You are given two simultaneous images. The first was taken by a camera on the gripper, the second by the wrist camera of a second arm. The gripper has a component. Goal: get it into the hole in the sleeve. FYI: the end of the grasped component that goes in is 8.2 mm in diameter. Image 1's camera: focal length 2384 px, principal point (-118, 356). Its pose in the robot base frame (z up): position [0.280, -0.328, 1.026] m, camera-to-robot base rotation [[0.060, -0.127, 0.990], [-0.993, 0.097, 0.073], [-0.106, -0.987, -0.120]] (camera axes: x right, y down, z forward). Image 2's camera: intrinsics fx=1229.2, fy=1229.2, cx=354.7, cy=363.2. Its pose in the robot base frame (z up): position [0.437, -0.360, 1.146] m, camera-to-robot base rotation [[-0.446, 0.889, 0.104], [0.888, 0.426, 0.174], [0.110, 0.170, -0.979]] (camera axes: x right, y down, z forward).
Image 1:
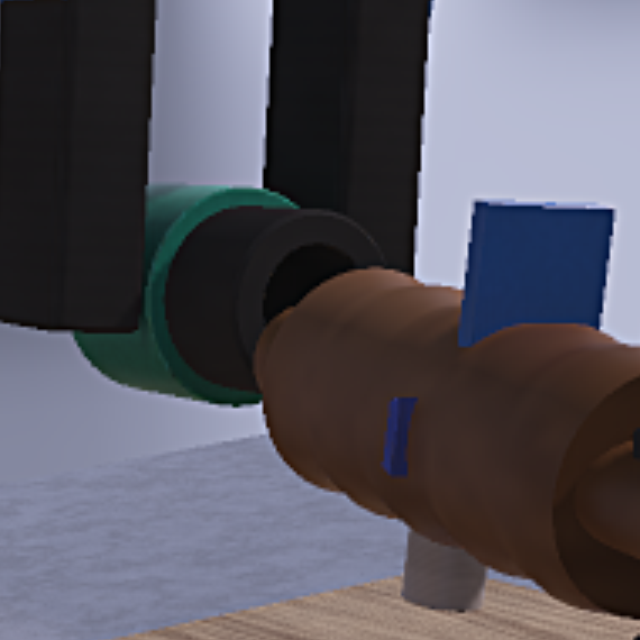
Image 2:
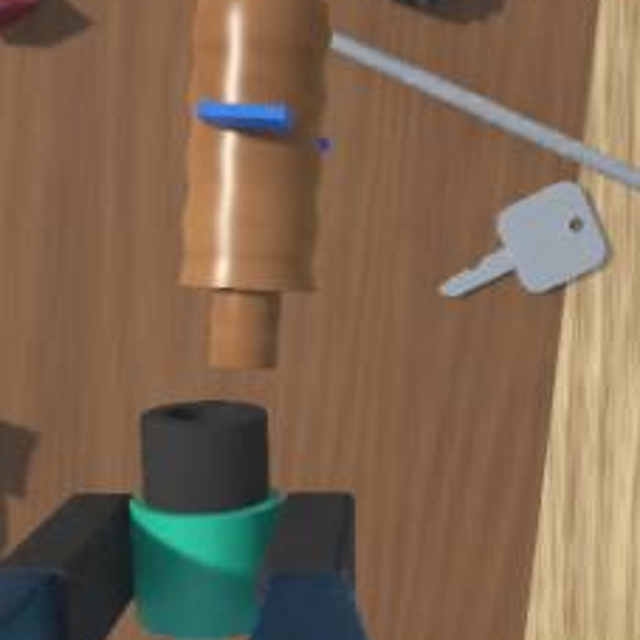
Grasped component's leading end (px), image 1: (300, 357)
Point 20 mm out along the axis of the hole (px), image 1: (479, 325)

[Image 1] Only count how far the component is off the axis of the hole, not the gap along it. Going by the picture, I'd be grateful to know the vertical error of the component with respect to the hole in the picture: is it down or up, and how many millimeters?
Down, 4.0 mm

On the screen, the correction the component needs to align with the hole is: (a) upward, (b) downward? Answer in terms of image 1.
(a) upward

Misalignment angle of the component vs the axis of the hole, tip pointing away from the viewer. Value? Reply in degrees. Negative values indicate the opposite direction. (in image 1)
+4

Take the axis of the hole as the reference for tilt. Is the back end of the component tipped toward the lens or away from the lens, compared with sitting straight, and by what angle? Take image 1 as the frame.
Toward the lens, 4°

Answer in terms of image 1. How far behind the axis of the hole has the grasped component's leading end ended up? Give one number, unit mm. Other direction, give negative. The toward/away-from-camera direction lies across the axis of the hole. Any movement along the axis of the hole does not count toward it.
-3.9

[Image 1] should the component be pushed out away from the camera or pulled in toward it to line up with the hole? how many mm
pushed out away from the camera, 3.9 mm
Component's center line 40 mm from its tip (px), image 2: (263, 26)
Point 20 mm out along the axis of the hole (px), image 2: (197, 239)
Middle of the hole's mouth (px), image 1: (315, 305)
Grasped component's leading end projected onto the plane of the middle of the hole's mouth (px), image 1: (265, 352)
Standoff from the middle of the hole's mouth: 4.7 mm
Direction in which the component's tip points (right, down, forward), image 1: [-0.33, -0.19, 0.92]
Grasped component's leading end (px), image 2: (243, 366)
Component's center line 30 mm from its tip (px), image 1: (535, 446)
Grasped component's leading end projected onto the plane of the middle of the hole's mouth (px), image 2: (244, 405)

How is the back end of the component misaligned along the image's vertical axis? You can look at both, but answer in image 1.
Tilted down

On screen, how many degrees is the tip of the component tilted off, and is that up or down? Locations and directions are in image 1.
6°, up
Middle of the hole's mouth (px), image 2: (203, 411)
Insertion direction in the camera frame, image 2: [0.02, 0.99, 0.15]
